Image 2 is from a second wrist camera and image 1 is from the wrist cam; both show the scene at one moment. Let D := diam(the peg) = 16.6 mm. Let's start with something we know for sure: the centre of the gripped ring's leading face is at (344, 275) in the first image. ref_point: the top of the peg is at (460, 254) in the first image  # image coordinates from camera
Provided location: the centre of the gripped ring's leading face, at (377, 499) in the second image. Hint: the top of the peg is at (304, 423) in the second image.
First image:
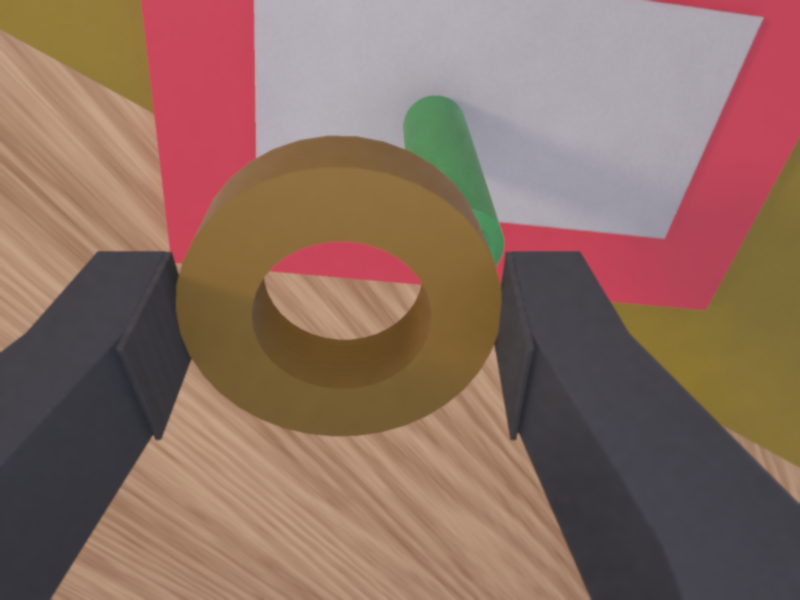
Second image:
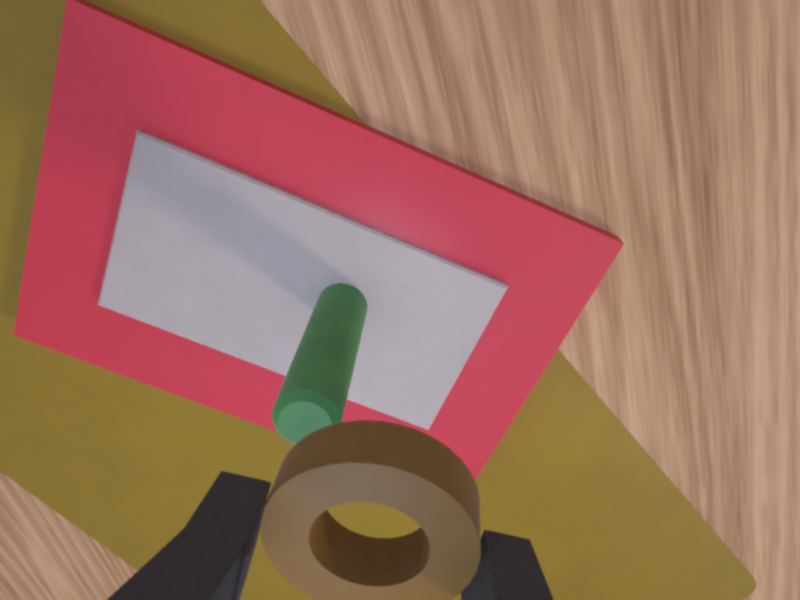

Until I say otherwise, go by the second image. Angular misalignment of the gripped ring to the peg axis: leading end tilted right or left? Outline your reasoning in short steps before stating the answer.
Leading end at (377, 499)
10 mm back along its center line: (370, 536)
If it were straight, that would be at (373, 534)
The difference has a component of 1.9 px left
At about 4.84 px/mm, that's 1.9 / 4.84 = 0.4 mm
Its tail end leans asin(0.4 / 10) = 2° that way, so its leading end points right
Answer: Right

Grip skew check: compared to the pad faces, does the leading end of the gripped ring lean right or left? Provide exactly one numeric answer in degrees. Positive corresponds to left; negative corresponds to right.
-4

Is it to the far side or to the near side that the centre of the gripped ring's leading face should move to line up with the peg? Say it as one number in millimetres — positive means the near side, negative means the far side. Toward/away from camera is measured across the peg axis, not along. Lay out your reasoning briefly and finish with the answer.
The second image: leading end at (377, 499), peg at (304, 423)
The first image: leading end at (344, 275), peg at (460, 254)
Let g be the gap along the axis, d the offset away from the second image's camera, and s the offset to the right in the second image
s ≈ 19.7 mm
In the second image it looks 11.1 mm out along the axis: 0.63 g + 0.77 d - 0.08 s = 11.1
In the first image it looks -0.4 mm out along the axis: 0.55 g - 0.83 d - 0.13 s = -0.4
Solving: g = 12.9 mm, d = 5.9 mm
Answer: 5.9

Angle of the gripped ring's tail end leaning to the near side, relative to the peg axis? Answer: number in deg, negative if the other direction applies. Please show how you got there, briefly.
If it were straight, the gripped ring would be seen about 44° from end-on
It's seen about 48° from end-on
Its tail end leans 48 - 44 = 4° to the far side, so its leading end points to the near side
Answer: -4

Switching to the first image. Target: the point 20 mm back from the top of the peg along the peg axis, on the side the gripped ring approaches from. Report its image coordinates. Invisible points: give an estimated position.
(474, 324)

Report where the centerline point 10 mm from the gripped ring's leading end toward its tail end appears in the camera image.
(342, 311)

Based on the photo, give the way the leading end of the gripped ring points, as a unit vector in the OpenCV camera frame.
[-0.07, -0.54, 0.84]

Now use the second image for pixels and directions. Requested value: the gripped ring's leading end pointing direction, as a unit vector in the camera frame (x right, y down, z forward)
[0.10, -0.47, 0.88]

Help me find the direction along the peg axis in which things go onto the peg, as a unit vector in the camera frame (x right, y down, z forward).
[0.05, -0.43, 0.90]

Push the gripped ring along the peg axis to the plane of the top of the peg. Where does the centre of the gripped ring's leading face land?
(382, 459)

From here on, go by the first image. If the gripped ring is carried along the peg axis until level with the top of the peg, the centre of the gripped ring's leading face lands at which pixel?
(347, 233)
